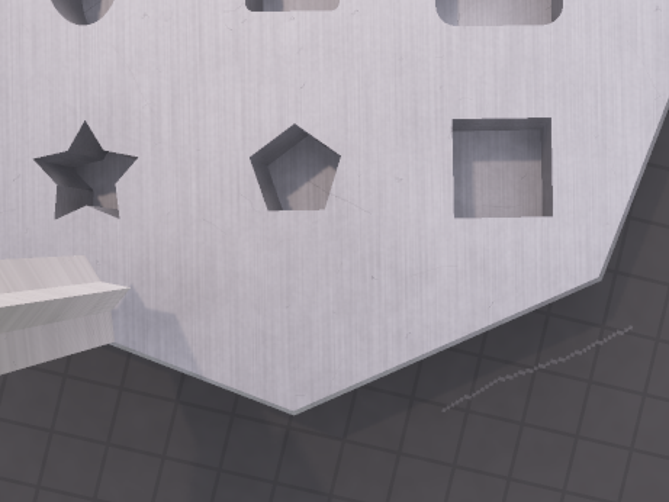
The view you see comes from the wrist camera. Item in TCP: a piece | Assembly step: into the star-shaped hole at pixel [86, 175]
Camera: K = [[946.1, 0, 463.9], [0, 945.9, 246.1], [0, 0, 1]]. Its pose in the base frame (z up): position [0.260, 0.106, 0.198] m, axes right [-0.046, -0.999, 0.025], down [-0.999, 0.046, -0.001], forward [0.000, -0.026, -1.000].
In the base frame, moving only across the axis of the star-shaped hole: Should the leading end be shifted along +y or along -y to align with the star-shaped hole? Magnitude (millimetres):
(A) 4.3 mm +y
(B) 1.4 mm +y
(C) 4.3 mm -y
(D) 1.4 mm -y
A

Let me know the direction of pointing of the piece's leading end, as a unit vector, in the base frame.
[0.01, -0.05, -1.00]

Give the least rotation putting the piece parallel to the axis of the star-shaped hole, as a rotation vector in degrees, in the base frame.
[3, 1, 0]

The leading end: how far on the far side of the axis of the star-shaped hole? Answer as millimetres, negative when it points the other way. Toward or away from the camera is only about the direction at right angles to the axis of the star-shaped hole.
-6.1

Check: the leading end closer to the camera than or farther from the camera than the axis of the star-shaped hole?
closer

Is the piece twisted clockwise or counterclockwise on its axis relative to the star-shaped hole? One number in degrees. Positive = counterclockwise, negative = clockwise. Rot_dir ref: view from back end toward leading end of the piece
0

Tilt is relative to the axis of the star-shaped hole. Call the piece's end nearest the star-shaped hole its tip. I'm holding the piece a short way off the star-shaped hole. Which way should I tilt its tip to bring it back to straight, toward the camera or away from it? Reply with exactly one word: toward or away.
away

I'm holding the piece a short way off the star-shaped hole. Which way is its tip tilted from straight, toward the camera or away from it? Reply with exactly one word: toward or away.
toward
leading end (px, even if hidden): (87, 303)
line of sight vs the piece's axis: 23°
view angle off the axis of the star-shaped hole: 21°
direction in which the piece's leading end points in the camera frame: [0.02, -0.01, 1.00]
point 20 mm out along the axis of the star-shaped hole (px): (39, 165)
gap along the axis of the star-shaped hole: 13.7 mm
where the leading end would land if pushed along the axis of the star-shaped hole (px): (115, 298)
